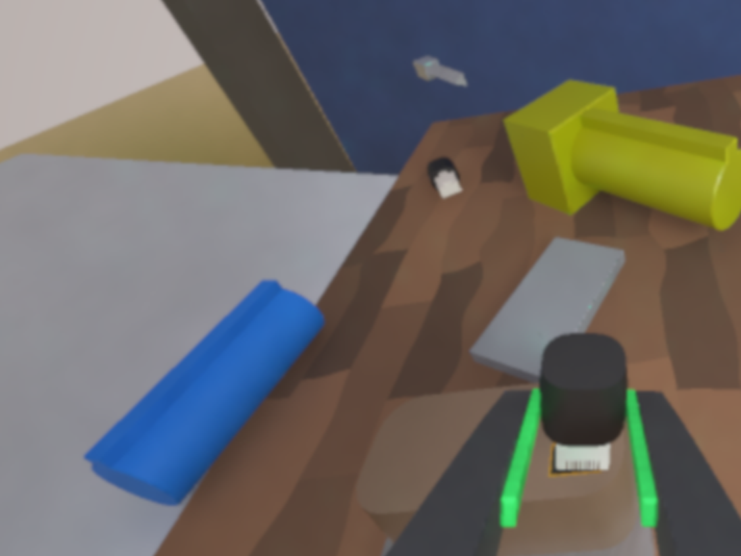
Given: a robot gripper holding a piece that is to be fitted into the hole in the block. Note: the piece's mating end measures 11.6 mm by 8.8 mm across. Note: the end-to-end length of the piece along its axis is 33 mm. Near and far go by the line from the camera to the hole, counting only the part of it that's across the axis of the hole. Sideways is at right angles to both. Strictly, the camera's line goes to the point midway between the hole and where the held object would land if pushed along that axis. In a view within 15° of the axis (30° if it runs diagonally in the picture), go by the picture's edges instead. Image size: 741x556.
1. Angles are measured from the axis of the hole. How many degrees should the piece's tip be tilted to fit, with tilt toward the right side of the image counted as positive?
10.8°

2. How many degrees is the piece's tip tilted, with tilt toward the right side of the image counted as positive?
-10.8°

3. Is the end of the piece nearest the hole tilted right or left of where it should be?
left

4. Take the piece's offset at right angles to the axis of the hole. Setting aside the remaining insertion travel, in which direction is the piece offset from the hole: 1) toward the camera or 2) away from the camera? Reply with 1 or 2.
1

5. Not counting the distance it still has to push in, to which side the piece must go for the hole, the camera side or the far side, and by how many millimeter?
To the far side, 5.5 mm.

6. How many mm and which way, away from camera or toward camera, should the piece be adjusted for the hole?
5.5 mm away from the camera.

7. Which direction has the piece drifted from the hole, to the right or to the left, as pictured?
It has drifted to the right.

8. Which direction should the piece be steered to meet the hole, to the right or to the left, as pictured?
It should be steered to the left.
